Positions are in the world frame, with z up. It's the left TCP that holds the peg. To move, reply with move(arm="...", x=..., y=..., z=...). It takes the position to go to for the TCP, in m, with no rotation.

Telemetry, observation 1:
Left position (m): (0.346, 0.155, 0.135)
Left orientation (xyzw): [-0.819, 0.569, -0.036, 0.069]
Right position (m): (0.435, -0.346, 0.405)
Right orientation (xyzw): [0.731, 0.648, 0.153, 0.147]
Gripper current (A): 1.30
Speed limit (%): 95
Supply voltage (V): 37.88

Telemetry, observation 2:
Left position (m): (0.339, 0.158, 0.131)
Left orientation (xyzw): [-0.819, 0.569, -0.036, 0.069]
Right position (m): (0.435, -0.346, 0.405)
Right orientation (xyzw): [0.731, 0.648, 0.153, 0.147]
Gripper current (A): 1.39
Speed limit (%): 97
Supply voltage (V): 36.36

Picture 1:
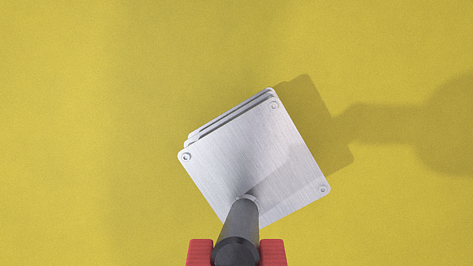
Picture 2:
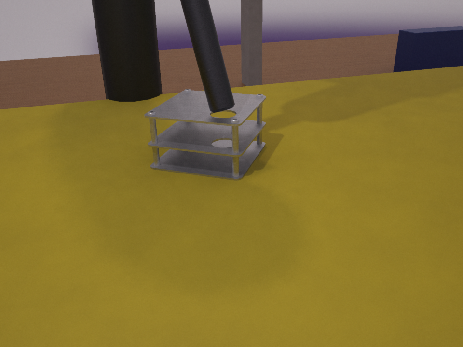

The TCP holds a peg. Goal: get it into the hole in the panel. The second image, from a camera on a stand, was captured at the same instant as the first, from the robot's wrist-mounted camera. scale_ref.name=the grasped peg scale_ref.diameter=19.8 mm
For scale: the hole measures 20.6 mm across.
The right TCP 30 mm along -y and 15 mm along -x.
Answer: move(arm="right", x=0.420, y=-0.376, z=0.405)
